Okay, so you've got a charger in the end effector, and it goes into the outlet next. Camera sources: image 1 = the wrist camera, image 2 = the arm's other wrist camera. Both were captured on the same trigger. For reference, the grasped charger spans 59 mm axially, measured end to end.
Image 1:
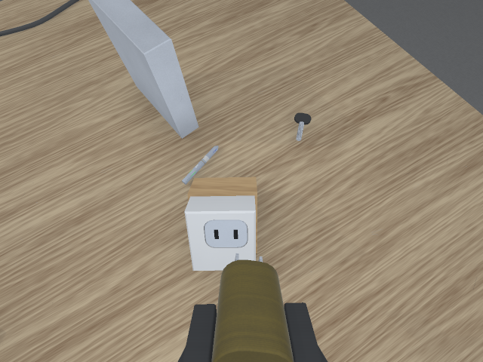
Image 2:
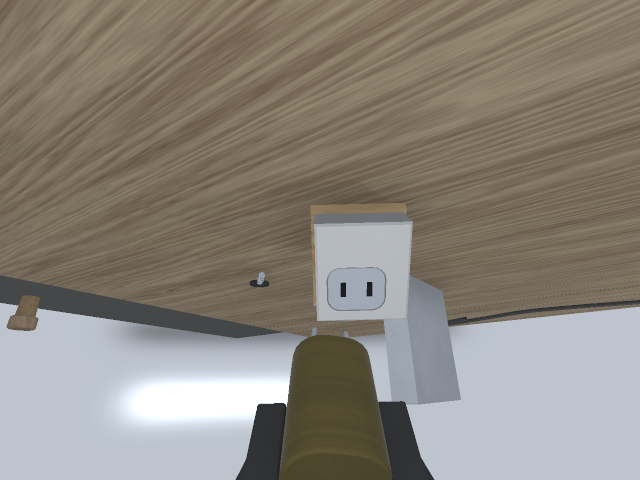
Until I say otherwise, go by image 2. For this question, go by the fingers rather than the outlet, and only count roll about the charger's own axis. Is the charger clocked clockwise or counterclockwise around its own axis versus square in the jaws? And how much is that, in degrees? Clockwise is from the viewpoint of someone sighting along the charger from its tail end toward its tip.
clockwise, 10.4°

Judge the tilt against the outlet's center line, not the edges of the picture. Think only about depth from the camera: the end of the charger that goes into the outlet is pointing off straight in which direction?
Toward the camera

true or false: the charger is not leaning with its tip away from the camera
true

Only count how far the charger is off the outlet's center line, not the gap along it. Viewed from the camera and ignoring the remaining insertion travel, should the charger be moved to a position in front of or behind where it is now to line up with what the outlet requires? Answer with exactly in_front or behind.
in_front

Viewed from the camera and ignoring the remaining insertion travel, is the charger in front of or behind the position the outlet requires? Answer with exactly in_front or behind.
behind

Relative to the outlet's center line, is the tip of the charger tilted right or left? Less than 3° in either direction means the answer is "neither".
neither

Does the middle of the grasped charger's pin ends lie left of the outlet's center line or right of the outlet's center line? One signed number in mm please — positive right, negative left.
-15

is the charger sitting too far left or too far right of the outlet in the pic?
too far left

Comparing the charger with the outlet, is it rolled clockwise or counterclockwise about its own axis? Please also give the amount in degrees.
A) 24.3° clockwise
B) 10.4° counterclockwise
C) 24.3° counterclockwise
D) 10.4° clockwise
D
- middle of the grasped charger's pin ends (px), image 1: (248, 259)
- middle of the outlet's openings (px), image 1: (226, 234)
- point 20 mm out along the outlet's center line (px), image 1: (223, 255)
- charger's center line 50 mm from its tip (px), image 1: (251, 350)
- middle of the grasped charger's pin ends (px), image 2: (329, 335)
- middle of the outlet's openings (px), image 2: (356, 289)
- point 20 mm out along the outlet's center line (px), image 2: (361, 310)
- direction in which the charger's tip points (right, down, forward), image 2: [0.00, -0.37, 0.93]
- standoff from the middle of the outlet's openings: 29 mm
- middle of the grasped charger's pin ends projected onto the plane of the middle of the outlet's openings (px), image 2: (327, 301)
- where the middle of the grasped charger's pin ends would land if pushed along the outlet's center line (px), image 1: (247, 226)

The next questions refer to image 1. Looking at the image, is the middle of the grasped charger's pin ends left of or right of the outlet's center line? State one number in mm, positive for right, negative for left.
14

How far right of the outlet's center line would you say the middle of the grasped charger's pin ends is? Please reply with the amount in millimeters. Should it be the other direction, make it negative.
14
